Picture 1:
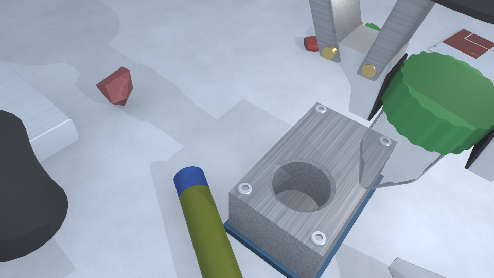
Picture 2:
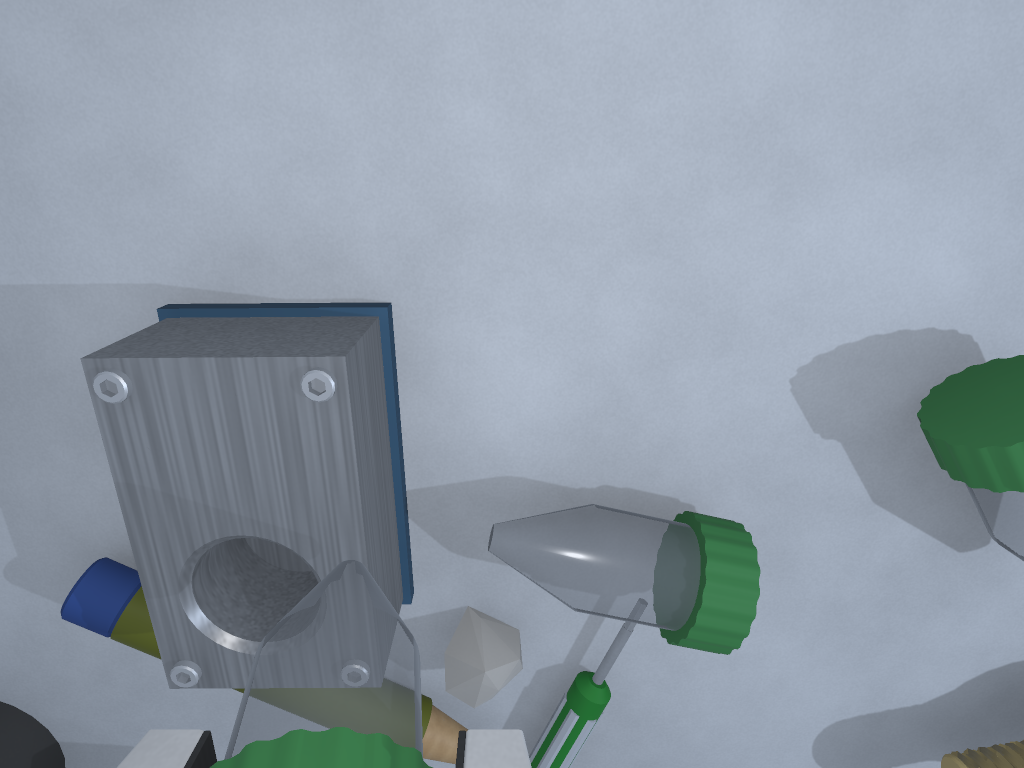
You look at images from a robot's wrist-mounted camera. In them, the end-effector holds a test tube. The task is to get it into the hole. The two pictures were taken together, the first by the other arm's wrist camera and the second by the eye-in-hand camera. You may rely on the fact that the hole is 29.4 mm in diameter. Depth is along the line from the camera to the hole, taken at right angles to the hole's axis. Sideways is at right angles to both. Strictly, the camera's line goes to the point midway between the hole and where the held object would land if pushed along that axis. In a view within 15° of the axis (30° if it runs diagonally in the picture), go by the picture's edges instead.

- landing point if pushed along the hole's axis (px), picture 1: [360, 193]
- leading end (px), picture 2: [350, 573]
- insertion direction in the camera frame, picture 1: [-0.04, 0.67, 0.74]
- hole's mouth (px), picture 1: [302, 182]
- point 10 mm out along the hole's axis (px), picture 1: [305, 170]
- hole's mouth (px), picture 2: [253, 597]
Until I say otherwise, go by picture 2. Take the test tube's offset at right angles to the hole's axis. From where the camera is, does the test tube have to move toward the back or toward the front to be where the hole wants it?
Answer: back
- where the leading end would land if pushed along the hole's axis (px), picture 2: [359, 549]
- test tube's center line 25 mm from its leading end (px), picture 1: [392, 153]
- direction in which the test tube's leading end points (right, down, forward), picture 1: [-0.16, 0.58, 0.80]
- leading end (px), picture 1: [365, 183]
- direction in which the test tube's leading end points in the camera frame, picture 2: [-0.16, -0.36, 0.92]
